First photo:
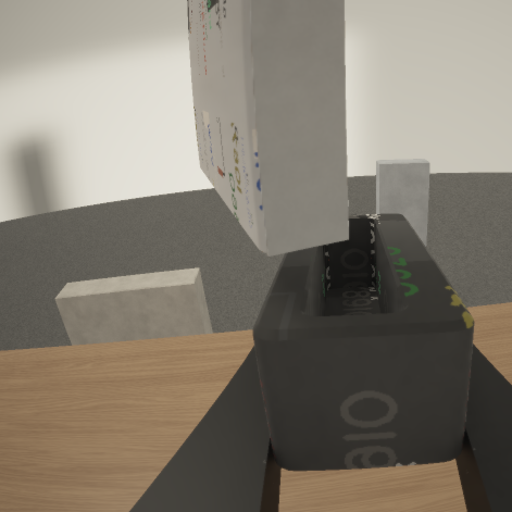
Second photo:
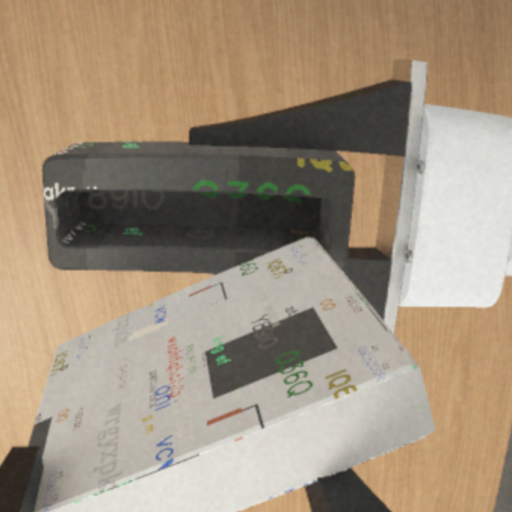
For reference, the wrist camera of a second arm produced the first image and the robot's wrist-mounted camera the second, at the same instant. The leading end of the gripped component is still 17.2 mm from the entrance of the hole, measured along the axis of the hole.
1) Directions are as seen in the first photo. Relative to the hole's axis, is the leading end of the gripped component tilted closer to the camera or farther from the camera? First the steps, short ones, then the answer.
If it were straight, the gripped component would be seen about 83° from end-on
It's seen about 75° from end-on
Its back end leans 83 - 75 = 8° closer to the camera, so its leading end points farther from the camera
=> farther

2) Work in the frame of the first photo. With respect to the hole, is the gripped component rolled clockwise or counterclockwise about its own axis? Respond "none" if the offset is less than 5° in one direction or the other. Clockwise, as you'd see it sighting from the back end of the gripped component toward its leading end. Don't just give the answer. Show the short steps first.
Across its leading end, its midline runs from (222, 197) to (280, 186)
Matched to the hole, that would run from (222, 193) to (282, 189)
So it's rolled about 24° counterclockwise
=> counterclockwise

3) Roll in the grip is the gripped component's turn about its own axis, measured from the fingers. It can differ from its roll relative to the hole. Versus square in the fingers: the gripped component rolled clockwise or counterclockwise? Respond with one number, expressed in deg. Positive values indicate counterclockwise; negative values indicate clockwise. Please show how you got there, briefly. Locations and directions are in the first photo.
Across its leading end, its midline runs from (222, 197) to (280, 186)
Square in the fingers, that would run from (222, 193) to (282, 189)
So it's rolled about 24° counterclockwise
=> 24

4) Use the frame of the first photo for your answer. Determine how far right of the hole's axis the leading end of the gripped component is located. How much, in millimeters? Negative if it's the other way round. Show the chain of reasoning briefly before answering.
Leading end at (251, 191), hole at (350, 248)
Gap along the axis ≈ 17.2 mm
Pushed straight in, it lands at (257, 254)
Its miss has a component of 93.2 px left
Scale that way ≈ 3.69 px/mm
Offset = 93.2 / 3.69 = 25.3 mm
=> -25.3

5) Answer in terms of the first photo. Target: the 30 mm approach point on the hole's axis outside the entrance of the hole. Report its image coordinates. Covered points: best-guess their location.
(346, 136)

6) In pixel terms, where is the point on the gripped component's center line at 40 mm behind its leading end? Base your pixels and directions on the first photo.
(241, 37)

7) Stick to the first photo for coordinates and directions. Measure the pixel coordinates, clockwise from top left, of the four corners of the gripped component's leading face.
(201, 167), (245, 160), (350, 238), (266, 256)

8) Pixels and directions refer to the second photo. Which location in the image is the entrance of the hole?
(191, 220)

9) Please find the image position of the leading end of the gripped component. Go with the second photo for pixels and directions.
(190, 314)

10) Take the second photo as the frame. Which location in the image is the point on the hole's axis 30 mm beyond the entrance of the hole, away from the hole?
(182, 247)

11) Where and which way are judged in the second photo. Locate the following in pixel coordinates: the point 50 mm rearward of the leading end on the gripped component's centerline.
(202, 395)

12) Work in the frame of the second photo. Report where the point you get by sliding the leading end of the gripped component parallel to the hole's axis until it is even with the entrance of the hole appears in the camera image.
(195, 294)

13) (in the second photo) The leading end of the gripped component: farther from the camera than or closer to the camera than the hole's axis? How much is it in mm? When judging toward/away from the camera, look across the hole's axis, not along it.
farther, 24.2 mm

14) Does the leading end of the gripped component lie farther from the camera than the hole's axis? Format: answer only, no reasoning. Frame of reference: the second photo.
yes
